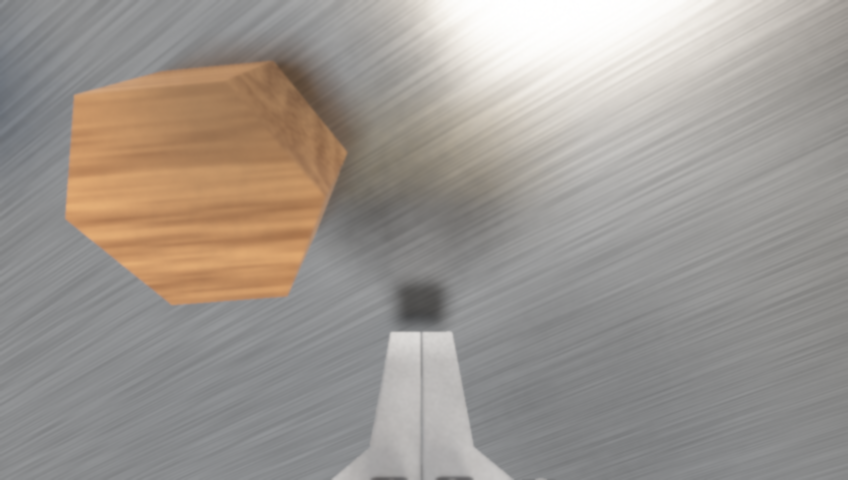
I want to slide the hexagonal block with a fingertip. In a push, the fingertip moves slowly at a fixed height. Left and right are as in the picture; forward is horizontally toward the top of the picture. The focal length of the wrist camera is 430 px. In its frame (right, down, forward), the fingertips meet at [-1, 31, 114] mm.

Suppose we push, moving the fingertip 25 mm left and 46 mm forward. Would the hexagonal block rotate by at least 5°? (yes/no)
yes
